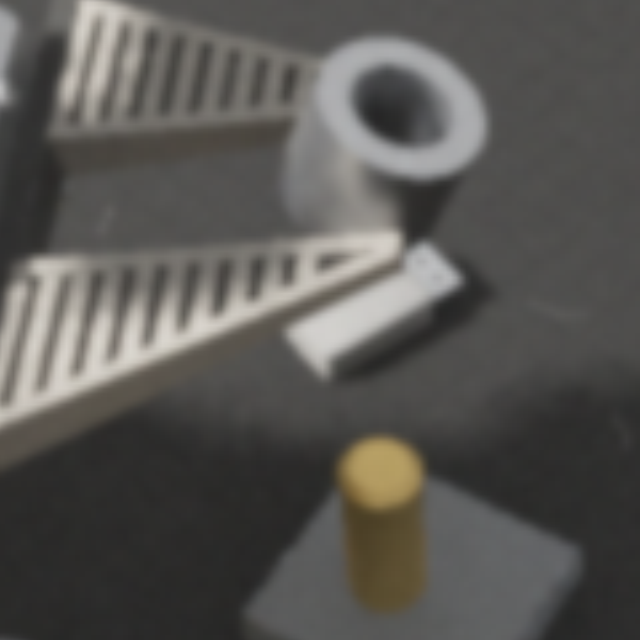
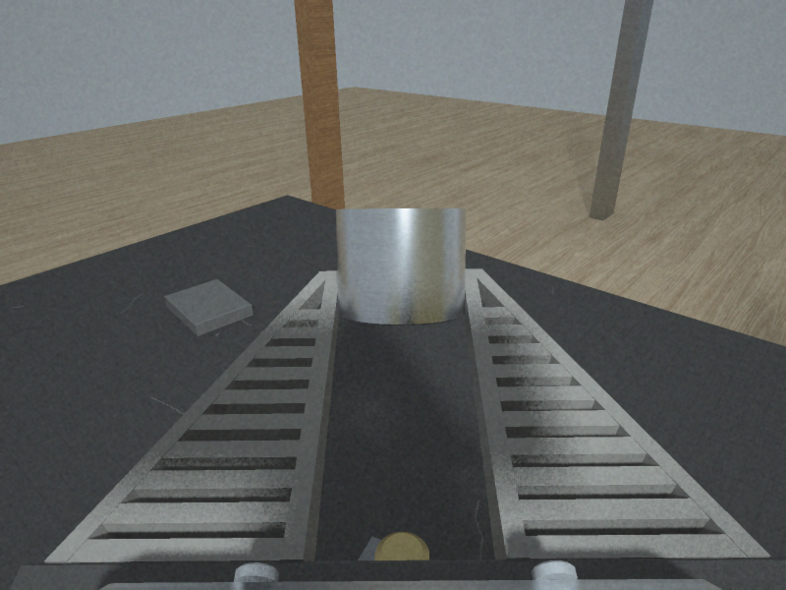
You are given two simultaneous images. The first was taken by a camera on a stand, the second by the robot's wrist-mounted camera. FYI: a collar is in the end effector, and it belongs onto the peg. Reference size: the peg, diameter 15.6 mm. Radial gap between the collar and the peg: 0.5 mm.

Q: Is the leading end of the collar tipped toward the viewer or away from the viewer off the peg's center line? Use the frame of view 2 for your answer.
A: toward
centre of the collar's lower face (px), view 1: (358, 191)
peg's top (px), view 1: (379, 465)
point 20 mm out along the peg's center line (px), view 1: (375, 402)
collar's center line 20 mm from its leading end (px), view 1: (397, 114)
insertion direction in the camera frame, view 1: [0.05, 0.64, 0.76]
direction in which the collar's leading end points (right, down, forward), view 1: [-0.29, 0.58, 0.76]
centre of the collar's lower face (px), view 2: (401, 313)
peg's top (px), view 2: (402, 550)
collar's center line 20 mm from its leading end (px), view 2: (401, 218)
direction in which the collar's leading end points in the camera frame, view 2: [0.01, 0.99, 0.15]
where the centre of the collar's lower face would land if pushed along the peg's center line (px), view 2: (403, 551)
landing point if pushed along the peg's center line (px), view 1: (378, 467)
